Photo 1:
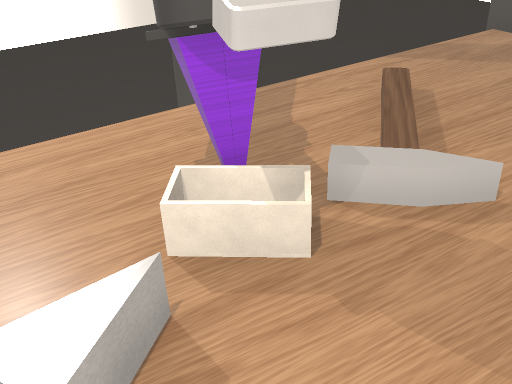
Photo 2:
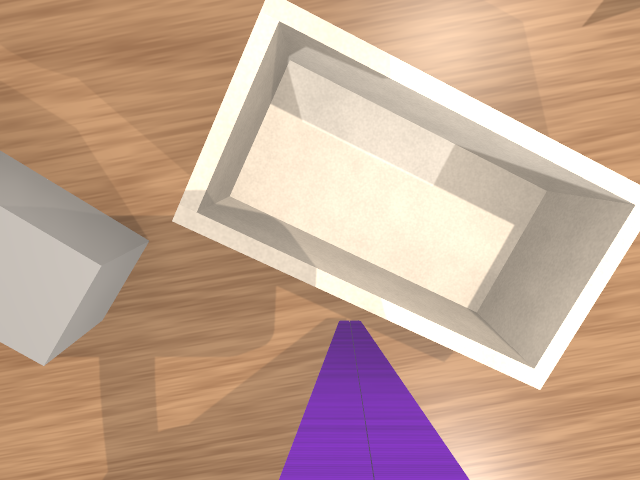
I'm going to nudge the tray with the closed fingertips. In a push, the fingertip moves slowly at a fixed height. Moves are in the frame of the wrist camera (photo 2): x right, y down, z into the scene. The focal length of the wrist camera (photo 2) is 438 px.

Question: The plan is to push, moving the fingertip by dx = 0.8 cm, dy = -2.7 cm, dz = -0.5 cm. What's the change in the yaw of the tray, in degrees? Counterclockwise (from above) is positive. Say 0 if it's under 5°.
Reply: 0

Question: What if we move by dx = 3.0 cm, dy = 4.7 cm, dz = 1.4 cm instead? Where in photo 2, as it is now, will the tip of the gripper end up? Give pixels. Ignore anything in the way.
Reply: (437, 461)
